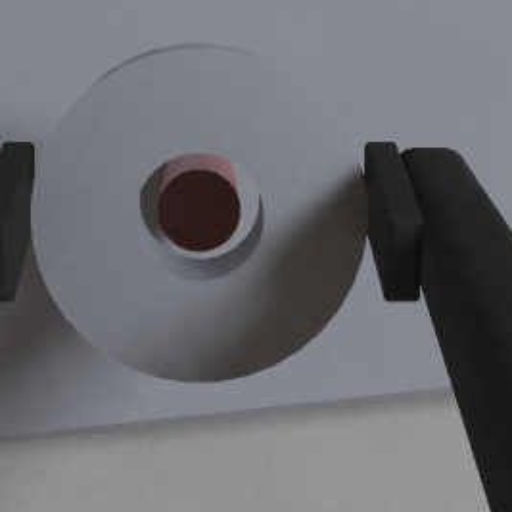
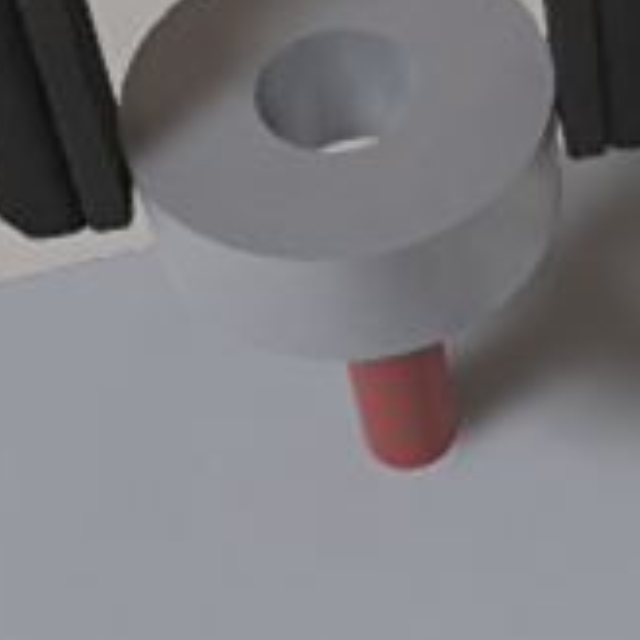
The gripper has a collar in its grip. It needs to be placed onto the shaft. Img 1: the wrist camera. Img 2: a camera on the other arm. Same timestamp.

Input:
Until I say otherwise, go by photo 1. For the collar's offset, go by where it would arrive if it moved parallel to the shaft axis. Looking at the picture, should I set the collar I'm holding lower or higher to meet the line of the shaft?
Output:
lower
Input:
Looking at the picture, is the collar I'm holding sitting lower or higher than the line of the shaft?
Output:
higher
